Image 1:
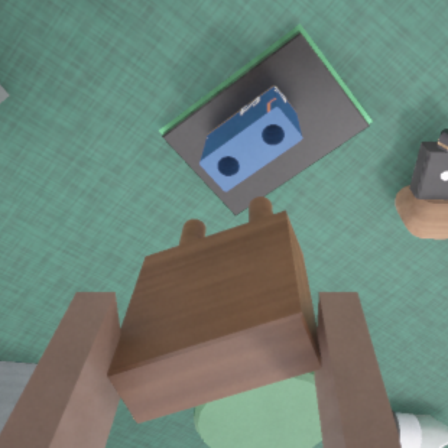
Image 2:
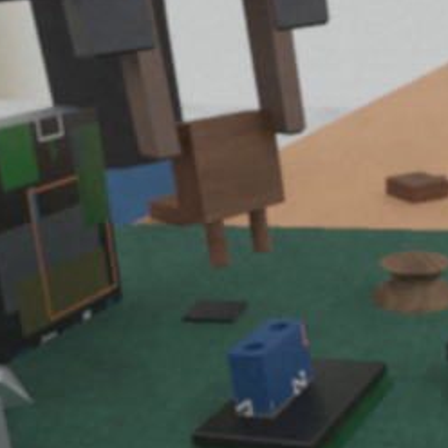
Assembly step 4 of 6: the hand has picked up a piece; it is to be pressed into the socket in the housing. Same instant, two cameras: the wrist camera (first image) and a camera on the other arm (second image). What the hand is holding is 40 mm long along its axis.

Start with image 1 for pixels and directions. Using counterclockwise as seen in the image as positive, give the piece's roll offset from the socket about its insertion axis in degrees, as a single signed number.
-18

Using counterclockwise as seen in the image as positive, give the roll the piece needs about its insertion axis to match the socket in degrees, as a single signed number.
18

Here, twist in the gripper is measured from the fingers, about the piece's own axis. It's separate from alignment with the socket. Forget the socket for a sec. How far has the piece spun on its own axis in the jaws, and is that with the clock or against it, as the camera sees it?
20 degrees against the clock

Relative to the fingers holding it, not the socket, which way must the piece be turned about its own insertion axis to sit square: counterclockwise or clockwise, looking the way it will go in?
Clockwise

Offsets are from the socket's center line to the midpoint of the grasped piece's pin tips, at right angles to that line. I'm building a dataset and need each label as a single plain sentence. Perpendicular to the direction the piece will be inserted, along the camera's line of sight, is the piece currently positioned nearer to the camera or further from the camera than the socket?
It is positioned further from the camera.

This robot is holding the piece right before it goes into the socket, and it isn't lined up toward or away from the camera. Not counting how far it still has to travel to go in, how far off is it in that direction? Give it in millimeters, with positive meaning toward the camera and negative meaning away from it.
-4.2 mm

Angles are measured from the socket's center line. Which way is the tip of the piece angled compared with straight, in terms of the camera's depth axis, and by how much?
Away from the camera, 2°

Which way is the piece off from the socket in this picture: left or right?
left

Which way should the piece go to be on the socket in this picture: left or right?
right
